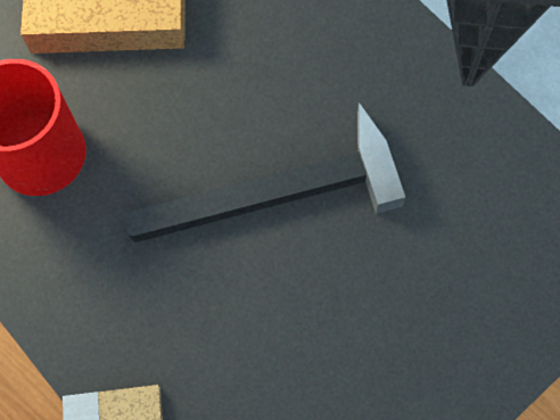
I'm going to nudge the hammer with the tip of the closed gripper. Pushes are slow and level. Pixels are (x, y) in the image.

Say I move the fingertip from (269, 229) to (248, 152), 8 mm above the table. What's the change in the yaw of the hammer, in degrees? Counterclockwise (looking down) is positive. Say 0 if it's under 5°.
-32

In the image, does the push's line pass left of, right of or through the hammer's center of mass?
Left of it

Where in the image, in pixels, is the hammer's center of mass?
(360, 169)

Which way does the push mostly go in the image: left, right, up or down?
up
